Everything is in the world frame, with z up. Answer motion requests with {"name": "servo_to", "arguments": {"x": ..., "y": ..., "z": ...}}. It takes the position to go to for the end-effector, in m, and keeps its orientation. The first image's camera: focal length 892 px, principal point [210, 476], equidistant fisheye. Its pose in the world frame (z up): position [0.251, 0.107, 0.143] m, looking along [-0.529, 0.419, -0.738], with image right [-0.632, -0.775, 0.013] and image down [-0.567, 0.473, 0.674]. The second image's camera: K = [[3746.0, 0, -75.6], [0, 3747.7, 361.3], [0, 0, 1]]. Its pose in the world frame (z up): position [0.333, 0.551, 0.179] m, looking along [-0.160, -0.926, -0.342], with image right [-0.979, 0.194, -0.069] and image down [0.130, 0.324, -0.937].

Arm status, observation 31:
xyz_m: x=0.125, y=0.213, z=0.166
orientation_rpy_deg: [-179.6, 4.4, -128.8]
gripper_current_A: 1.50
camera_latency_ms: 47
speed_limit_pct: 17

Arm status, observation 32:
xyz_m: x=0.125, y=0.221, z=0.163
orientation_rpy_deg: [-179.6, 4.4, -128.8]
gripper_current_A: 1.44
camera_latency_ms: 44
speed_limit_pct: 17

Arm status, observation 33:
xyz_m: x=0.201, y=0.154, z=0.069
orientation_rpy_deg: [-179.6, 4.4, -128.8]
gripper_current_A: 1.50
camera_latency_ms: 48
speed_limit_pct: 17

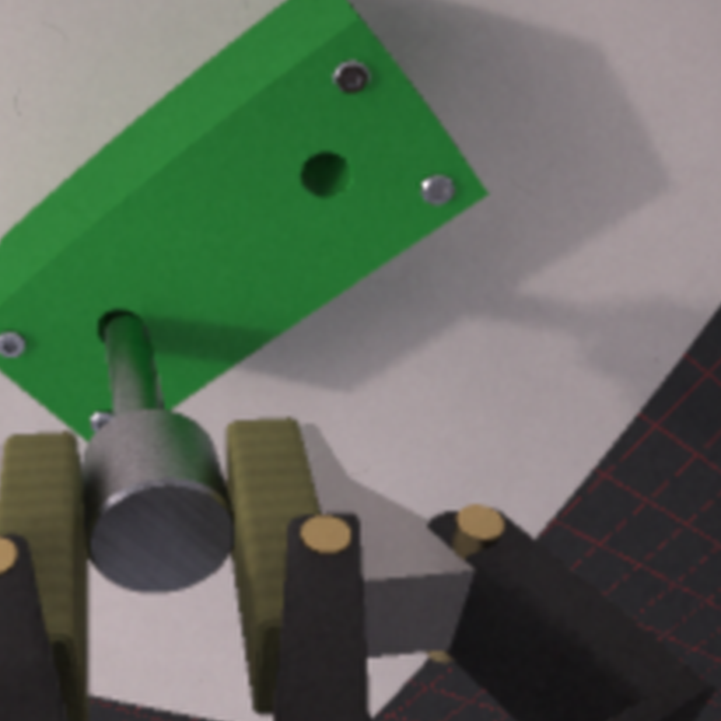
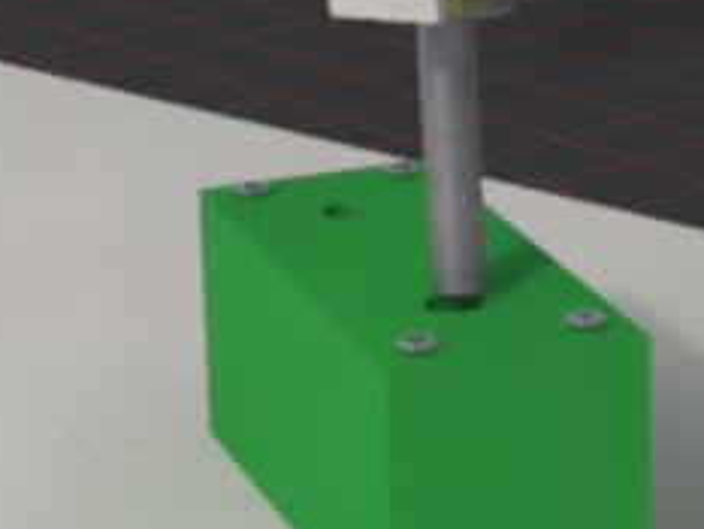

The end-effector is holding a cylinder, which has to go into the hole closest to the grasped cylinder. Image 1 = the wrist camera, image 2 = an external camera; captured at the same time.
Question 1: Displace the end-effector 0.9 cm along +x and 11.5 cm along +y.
{"name": "servo_to", "arguments": {"x": 0.210, "y": 0.269, "z": 0.069}}

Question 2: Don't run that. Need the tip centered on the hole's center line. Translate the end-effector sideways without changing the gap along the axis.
{"name": "servo_to", "arguments": {"x": 0.202, "y": 0.154, "z": 0.069}}
